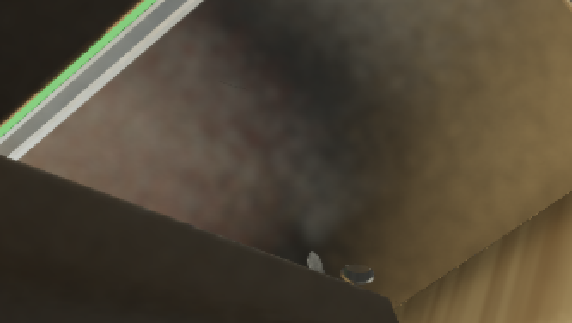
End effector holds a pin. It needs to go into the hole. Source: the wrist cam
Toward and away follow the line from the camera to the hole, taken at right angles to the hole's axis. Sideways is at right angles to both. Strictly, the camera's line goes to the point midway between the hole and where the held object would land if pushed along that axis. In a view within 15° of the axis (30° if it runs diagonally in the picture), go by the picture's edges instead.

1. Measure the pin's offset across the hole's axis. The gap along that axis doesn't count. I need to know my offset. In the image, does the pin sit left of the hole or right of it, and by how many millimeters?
Left of it, 7 mm
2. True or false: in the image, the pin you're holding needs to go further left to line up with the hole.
False
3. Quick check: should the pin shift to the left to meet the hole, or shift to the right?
It should shift to the right.
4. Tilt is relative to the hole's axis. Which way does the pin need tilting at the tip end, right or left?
Right
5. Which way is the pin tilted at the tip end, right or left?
Left
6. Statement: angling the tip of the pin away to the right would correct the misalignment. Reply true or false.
true
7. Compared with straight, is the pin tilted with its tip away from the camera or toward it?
It's tilted with its tip away from the camera.
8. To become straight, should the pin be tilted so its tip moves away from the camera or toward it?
It should be tilted so its tip moves toward the camera.
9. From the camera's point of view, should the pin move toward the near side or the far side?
Toward the far side.
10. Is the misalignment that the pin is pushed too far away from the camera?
No
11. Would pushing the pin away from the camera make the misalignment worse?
No
